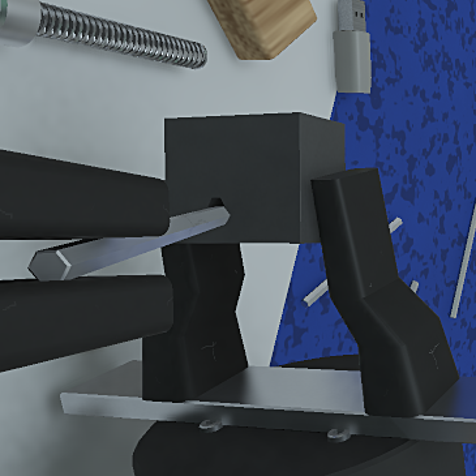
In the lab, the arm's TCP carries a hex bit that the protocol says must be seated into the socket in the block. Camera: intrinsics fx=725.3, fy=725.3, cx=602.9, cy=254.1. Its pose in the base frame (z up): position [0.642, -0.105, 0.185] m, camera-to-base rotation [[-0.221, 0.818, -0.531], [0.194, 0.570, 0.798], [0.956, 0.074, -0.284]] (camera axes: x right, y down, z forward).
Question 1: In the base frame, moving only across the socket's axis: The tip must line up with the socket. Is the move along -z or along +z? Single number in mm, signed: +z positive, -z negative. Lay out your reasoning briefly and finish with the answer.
Move down in the image ≈ -1.8 mm, along [0.81, 0.59, 0.02]
Move farther from the camera ≈ 11.4 mm, along [0.05, -0.03, -1.00]
z: -1.8 × 0.02 + 11.4 × -1.0 = -11.4 mm
Final answer: -11.4
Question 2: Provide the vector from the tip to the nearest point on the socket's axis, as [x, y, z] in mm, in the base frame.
[-1.0, -1.5, -11.4]
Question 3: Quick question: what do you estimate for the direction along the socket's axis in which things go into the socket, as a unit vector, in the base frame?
[-0.59, 0.81, -0.05]
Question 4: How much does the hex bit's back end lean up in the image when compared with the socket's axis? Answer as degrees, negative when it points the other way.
-5
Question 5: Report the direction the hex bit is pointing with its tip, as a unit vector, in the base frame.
[-0.56, 0.64, -0.52]
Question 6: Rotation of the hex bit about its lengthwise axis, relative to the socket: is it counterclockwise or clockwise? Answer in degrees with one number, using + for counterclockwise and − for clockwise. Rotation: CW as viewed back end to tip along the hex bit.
2
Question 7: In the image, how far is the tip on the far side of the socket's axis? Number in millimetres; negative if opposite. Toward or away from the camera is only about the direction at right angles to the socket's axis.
-11.4
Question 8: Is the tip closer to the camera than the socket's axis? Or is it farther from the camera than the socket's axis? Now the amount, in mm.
Closer, 11.4 mm
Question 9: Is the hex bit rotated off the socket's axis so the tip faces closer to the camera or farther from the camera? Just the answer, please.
Farther
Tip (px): x=219, y=215
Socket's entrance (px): x=216, y=206
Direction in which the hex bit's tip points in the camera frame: [-0.25, -0.13, 0.96]
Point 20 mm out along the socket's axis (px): x=135, y=201
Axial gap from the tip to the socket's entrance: 11.9 mm
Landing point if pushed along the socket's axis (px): x=262, y=217
